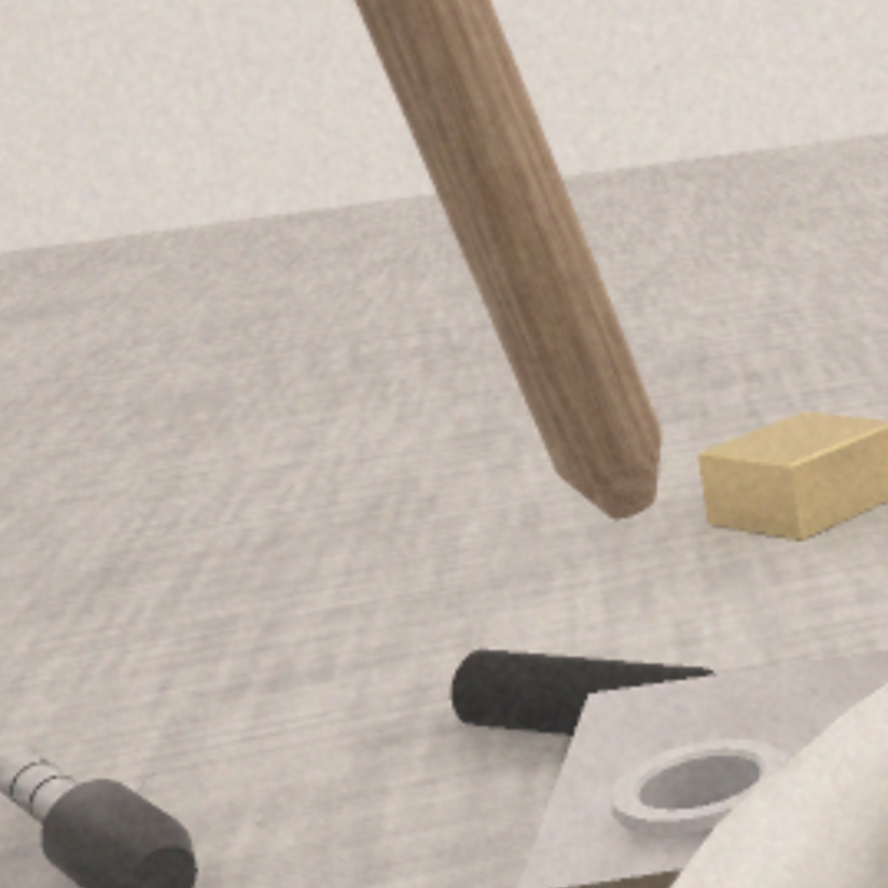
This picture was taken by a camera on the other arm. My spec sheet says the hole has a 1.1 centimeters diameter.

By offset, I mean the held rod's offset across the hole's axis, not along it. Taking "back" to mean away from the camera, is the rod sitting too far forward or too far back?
too far back
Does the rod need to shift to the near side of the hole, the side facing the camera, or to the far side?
near
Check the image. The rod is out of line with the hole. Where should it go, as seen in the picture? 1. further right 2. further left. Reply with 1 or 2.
1
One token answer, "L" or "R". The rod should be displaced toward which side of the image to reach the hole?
R
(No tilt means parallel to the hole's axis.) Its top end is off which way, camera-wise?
Toward the camera.
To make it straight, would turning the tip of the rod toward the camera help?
Yes
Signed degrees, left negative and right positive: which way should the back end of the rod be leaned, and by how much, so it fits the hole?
+12.0°
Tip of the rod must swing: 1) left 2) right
1
